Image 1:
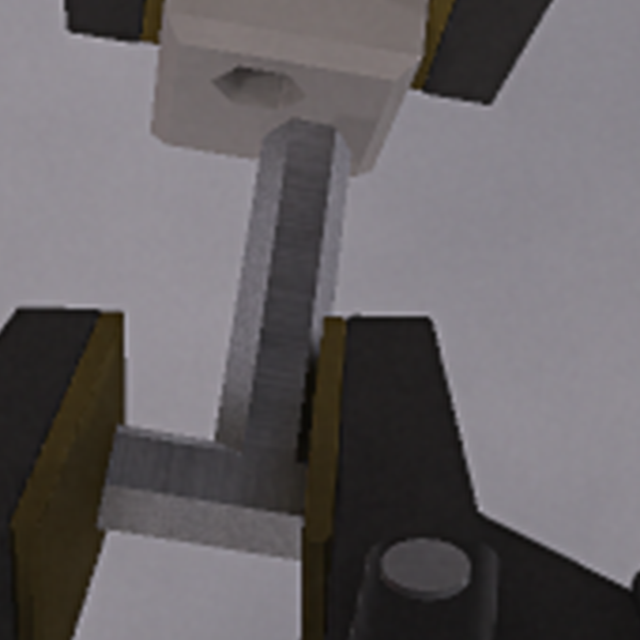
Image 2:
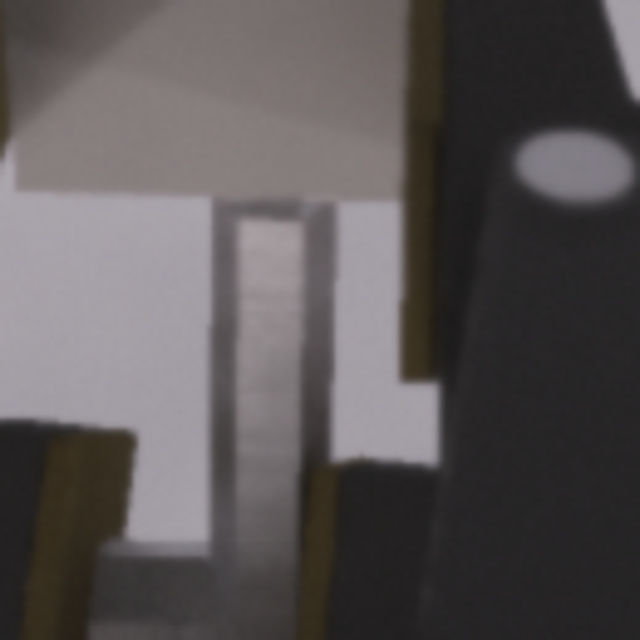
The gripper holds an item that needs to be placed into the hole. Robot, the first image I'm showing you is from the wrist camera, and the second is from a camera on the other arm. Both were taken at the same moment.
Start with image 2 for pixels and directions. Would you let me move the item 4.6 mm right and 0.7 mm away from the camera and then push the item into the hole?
Not yet. That move goes the wrong way. Swing the item's back end 9 degrees away from the camera, pivoting on its tip. Shift the item 4.6 mm left and 0.7 mm away from the camera. Then push it straight in.
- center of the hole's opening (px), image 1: x=259, y=89
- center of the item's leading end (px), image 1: x=307, y=140
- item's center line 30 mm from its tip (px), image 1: x=259, y=488
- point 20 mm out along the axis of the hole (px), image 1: x=222, y=316
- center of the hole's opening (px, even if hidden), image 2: x=194, y=123
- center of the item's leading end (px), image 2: x=274, y=179
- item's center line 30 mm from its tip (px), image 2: x=268, y=598
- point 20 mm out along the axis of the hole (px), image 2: x=203, y=375
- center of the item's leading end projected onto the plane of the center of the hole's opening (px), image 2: x=274, y=127
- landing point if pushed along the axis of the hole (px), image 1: x=313, y=98

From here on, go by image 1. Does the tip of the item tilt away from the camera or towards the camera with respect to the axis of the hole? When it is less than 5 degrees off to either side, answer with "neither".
away

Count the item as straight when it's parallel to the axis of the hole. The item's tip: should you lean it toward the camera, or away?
toward
